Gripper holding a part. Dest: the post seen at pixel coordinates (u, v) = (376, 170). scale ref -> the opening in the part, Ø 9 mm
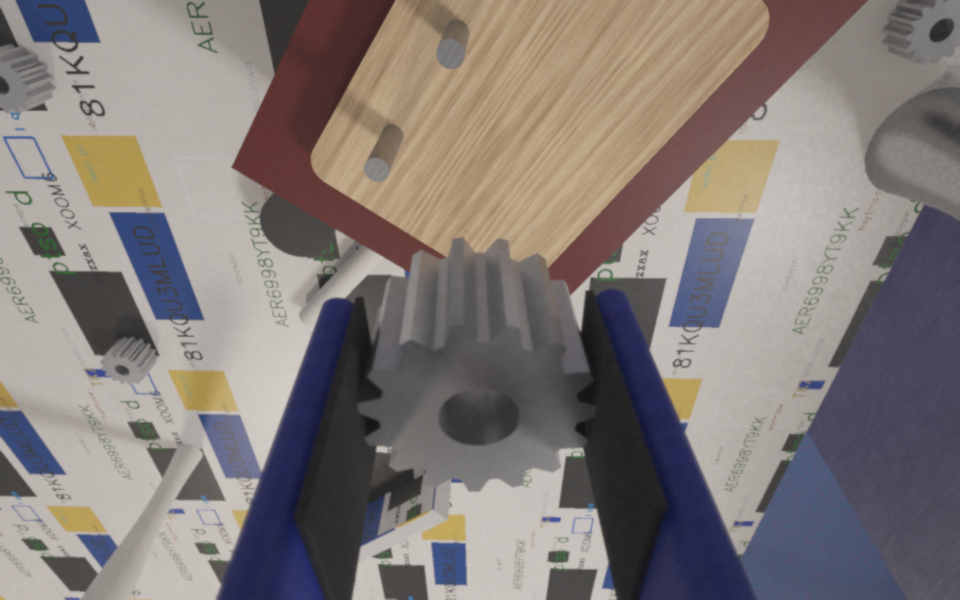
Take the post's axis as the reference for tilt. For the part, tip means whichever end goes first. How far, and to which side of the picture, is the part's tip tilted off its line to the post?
3° to the left
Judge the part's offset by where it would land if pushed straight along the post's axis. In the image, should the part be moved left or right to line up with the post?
Left
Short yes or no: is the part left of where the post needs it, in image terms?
No
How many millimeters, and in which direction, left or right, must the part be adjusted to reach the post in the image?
24.4 mm, left
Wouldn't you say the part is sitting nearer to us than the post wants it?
Yes
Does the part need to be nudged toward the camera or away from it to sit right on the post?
Away from it
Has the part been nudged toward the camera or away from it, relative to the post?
Toward it
